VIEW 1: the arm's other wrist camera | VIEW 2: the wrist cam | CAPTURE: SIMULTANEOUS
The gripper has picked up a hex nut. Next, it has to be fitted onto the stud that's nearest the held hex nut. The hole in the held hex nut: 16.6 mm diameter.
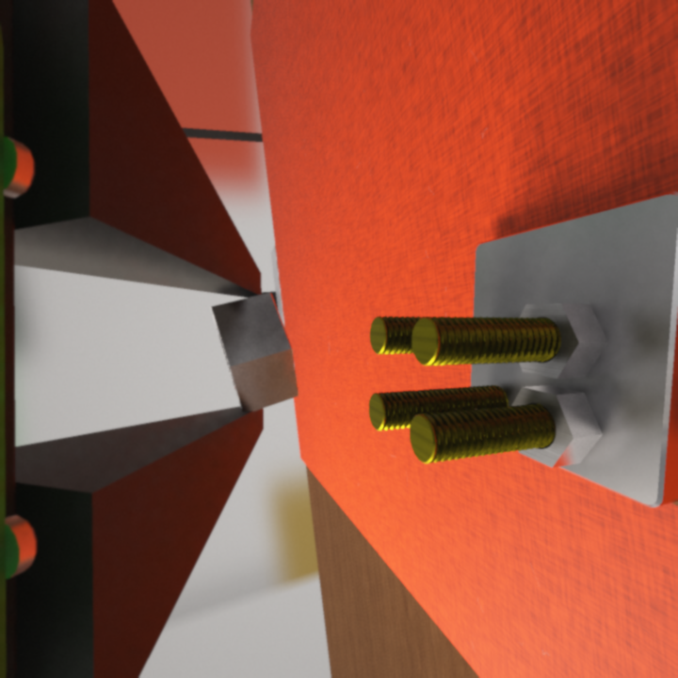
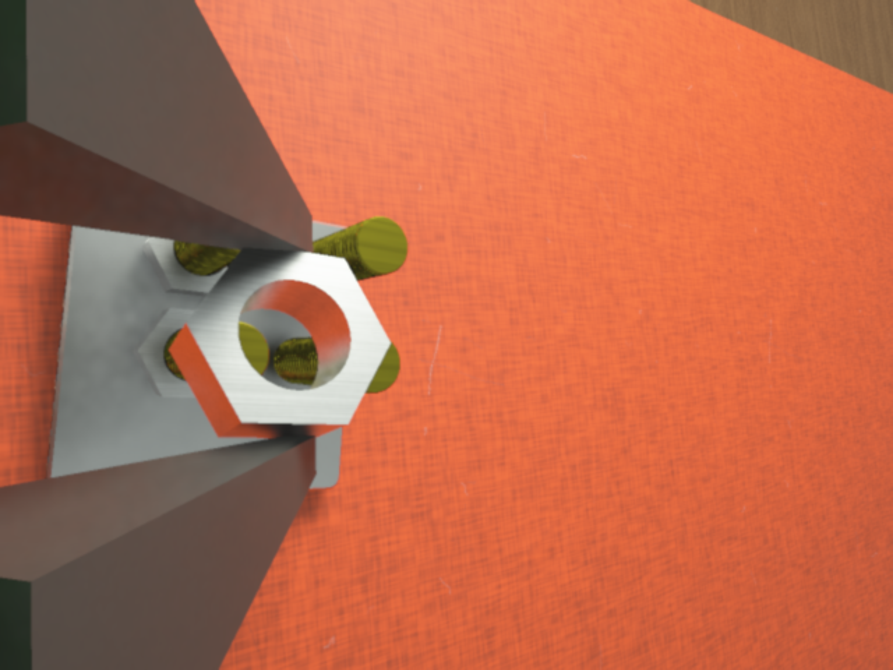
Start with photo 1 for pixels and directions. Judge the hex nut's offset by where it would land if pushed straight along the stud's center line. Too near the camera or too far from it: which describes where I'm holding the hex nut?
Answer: Too near the camera.
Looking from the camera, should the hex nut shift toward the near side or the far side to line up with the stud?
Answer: Far side
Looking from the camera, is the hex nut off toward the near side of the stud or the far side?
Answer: Near side
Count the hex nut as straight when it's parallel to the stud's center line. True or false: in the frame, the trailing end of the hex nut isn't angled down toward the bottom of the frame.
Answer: False
